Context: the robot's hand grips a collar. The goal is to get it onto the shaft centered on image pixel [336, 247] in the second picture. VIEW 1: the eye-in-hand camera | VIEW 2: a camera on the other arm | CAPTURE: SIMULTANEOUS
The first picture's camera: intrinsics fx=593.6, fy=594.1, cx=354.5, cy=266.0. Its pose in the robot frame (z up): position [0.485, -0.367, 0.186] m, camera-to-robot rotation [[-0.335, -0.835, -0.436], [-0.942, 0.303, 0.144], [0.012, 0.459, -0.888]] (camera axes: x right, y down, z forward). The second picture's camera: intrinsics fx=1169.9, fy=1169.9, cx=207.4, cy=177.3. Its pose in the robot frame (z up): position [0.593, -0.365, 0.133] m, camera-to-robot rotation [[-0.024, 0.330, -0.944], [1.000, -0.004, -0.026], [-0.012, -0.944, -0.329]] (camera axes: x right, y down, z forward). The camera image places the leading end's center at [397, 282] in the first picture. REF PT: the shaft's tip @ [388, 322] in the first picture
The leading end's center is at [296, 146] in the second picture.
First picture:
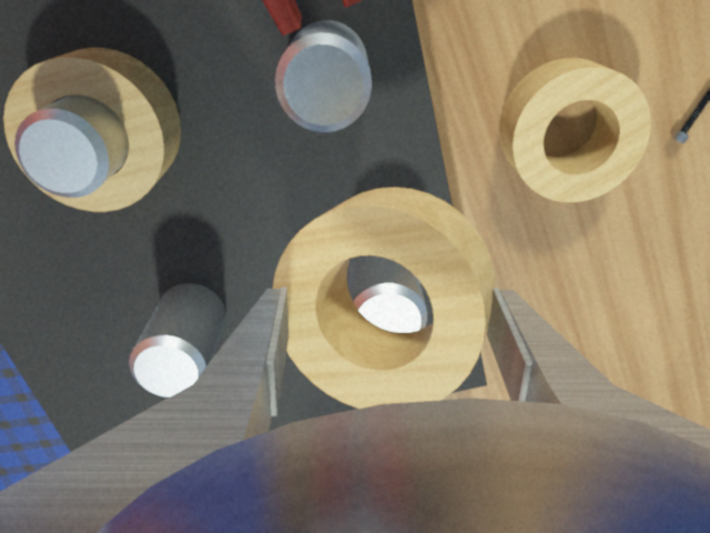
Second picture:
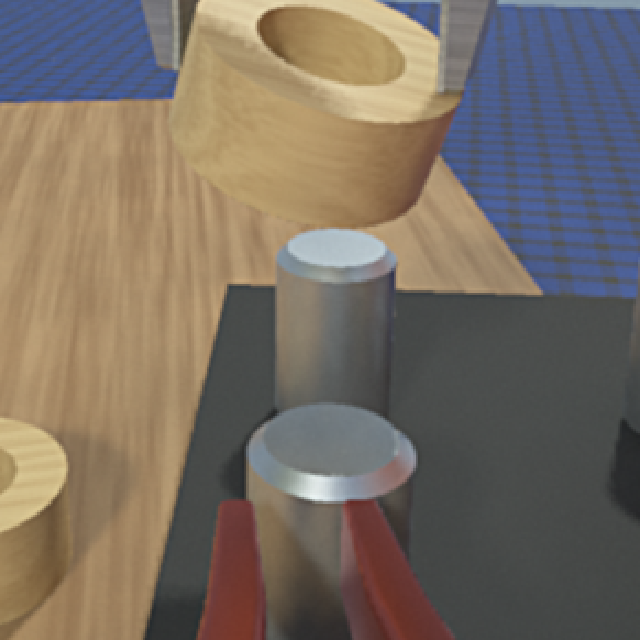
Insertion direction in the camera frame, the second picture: [0.01, 0.94, 0.33]
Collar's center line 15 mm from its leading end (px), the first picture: [377, 308]
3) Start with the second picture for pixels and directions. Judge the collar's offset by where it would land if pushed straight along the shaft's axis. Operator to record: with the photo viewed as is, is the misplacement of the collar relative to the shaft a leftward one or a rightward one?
Leftward
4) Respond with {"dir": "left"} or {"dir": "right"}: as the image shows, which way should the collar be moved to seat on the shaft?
{"dir": "right"}
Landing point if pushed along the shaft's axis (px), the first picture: [389, 229]
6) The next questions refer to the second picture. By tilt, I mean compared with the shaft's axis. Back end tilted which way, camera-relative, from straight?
Toward the camera.
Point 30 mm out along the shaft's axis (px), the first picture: [396, 395]
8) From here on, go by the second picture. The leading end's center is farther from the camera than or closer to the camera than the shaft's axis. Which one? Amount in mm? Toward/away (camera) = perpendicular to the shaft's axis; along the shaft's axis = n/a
Closer, 26.1 mm
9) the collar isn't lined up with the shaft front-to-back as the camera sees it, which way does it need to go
back, away from the camera
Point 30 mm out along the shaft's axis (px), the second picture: [340, 83]
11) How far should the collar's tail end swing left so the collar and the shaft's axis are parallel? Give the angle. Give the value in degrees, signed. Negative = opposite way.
+16
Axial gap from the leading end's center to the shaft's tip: 26.9 mm
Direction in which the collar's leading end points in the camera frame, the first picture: [0.31, -0.29, 0.90]
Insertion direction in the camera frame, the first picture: [-0.01, -0.46, 0.89]
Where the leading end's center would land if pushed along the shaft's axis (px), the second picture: [294, 309]
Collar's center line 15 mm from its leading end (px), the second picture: [325, 61]
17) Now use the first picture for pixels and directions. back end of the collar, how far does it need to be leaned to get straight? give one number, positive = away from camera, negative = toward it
+12°
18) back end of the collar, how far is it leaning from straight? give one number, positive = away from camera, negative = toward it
-12°
